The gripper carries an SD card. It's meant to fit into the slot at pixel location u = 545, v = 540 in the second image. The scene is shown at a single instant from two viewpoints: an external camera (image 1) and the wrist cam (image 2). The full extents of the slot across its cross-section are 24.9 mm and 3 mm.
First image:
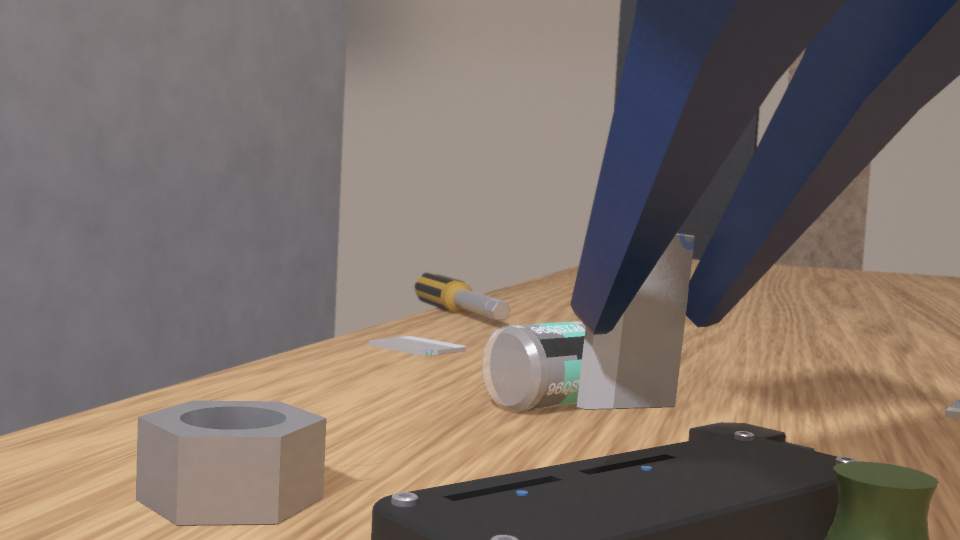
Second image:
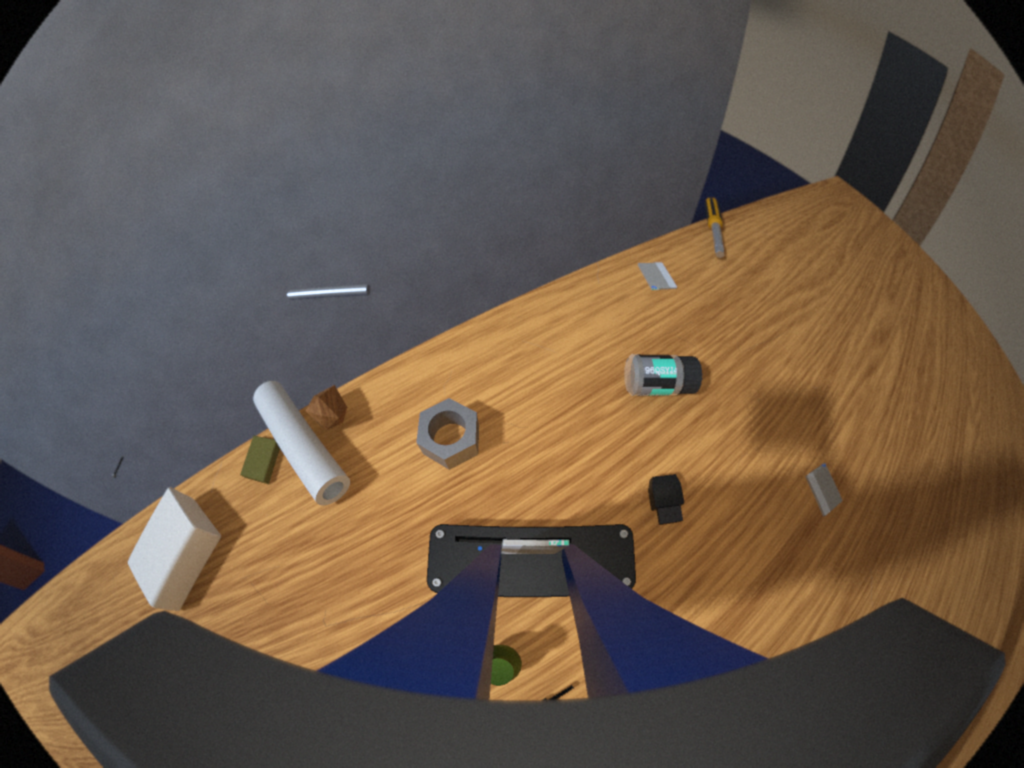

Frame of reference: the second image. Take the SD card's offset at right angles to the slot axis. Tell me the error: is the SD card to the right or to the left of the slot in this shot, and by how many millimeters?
To the left, 9.4 millimeters

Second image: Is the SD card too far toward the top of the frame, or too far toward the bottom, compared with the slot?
Too far toward the bottom

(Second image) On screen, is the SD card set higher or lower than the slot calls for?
lower

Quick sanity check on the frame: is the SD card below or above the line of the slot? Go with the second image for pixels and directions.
Below

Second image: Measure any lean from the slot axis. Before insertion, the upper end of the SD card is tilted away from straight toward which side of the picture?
Right

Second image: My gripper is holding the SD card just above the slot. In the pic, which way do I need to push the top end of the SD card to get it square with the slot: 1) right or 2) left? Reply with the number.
2
